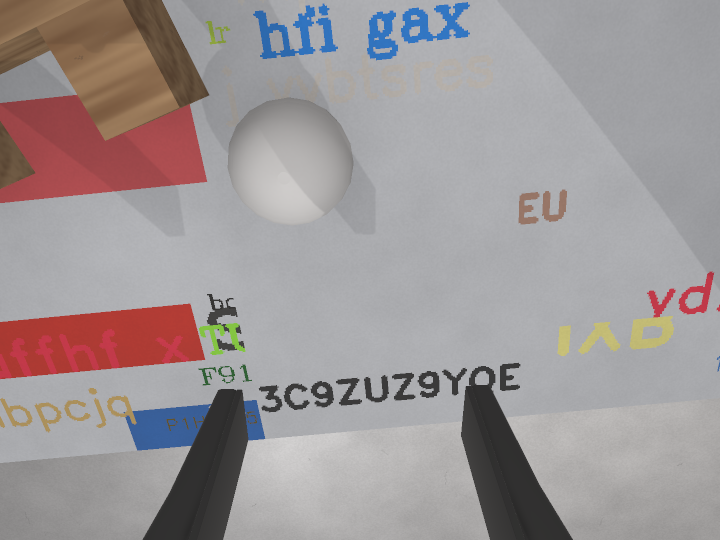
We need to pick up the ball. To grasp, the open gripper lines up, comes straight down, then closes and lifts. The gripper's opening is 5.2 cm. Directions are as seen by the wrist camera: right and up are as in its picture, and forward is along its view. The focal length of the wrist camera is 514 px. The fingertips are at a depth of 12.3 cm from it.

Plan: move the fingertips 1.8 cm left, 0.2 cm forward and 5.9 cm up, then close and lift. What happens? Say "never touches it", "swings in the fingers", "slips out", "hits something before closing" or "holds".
slips out
